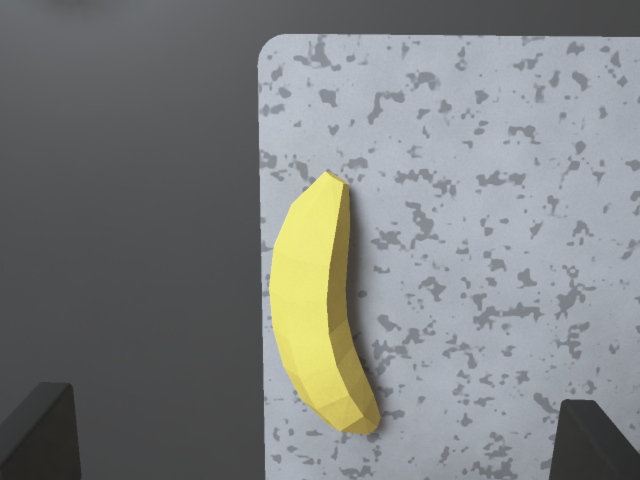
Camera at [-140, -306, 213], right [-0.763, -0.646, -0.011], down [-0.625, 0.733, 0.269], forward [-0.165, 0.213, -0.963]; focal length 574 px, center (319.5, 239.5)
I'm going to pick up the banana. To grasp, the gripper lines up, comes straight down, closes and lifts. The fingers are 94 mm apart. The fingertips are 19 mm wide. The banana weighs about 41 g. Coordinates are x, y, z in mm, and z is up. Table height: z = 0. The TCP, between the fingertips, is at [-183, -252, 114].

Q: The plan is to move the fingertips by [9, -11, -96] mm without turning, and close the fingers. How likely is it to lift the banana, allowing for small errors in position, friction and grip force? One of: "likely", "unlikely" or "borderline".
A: borderline
